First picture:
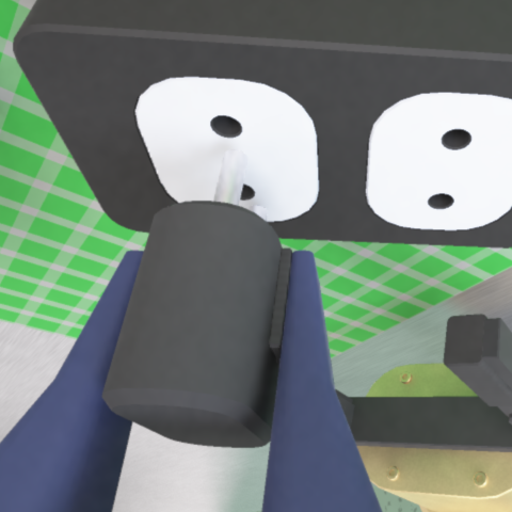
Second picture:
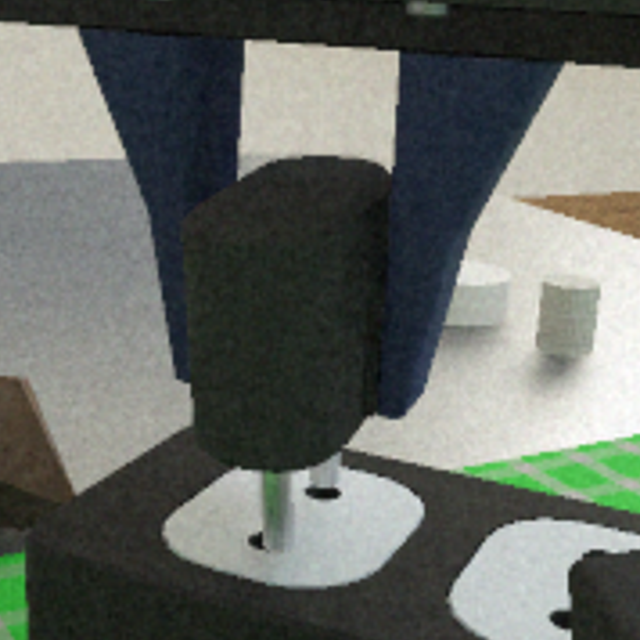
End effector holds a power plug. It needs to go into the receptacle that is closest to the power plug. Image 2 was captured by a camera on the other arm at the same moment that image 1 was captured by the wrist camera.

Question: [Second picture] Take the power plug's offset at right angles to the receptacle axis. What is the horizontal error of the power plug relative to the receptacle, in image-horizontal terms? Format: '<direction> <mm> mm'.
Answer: right 0.9 mm

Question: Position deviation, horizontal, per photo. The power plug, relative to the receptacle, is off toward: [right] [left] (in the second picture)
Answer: Right

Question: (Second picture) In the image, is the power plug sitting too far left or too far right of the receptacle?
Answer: Right

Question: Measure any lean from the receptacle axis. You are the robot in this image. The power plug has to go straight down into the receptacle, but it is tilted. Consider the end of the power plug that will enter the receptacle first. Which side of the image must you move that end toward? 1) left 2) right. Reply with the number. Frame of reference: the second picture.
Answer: 1

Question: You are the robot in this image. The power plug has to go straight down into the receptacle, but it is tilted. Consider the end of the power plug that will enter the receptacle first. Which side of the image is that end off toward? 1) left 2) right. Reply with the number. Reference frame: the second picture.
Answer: 2

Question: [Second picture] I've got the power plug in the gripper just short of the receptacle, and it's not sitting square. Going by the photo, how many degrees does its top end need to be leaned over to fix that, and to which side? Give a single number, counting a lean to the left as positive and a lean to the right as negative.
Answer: -4°

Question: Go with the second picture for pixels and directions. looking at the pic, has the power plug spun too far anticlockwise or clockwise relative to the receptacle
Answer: anticlockwise

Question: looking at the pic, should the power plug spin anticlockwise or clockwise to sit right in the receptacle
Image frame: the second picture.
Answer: clockwise

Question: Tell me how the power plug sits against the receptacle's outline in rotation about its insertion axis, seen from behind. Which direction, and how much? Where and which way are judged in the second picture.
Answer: Counterclockwise, 4 degrees

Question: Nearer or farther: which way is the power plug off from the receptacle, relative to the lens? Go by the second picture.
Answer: Nearer

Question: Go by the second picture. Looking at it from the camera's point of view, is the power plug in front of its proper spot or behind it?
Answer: front

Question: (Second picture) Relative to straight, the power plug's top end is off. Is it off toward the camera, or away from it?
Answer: toward

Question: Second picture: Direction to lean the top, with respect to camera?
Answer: Away from the camera.

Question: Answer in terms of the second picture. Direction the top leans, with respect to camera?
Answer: Toward the camera.
